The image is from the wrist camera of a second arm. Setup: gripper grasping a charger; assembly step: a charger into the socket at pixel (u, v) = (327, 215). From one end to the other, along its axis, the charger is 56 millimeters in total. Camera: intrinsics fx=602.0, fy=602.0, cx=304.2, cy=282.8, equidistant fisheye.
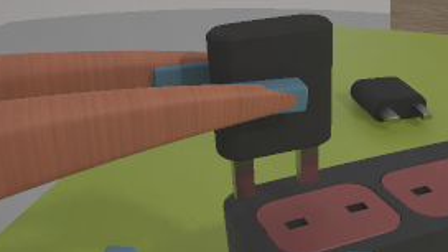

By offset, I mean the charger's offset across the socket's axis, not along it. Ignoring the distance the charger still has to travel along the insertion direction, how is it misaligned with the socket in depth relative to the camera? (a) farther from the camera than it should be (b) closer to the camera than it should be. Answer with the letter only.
a

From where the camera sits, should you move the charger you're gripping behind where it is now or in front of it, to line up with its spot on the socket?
In front

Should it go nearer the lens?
Yes

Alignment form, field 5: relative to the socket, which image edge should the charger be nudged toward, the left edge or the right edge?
Right edge

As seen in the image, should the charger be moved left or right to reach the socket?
Right

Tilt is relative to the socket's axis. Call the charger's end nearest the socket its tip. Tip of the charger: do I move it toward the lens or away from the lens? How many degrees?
Toward the lens, 2°

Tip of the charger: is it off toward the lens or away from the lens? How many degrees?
Away from the lens, 2°
